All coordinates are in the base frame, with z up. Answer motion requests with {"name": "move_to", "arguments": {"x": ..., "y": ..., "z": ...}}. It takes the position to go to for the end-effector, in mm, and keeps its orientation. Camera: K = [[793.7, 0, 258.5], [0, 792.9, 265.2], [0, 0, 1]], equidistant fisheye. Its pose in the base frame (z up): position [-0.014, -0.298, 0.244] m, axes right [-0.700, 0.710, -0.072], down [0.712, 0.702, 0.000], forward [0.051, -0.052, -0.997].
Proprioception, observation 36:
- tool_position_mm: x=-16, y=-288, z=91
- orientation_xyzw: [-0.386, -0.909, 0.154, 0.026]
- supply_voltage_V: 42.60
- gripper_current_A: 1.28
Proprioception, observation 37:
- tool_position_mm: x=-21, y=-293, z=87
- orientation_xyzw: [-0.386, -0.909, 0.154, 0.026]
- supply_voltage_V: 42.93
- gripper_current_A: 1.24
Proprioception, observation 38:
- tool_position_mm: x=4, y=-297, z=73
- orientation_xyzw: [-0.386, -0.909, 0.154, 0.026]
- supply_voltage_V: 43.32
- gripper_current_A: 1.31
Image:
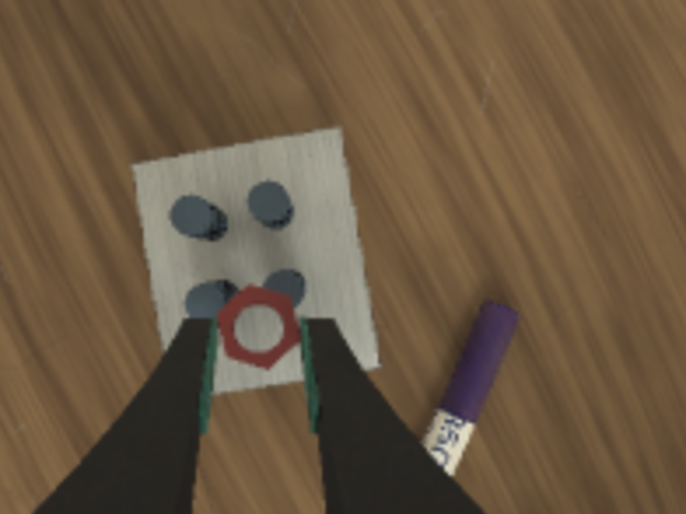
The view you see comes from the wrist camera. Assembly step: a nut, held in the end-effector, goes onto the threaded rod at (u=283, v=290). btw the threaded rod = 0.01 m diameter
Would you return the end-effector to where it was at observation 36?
{"name": "move_to", "arguments": {"x": -16, "y": -288, "z": 91}}
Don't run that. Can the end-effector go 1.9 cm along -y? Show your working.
Now at x=4, y=-297, z=73
Move by x=0, y=-19, z=0
x: 4 + 0 = 4
y: -297 - 19 = -316
z: 73 + 0 = 73
Answer: {"name": "move_to", "arguments": {"x": 4, "y": -316, "z": 73}}
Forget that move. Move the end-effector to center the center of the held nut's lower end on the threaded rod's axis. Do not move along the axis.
{"name": "move_to", "arguments": {"x": -5, "y": -299, "z": 73}}
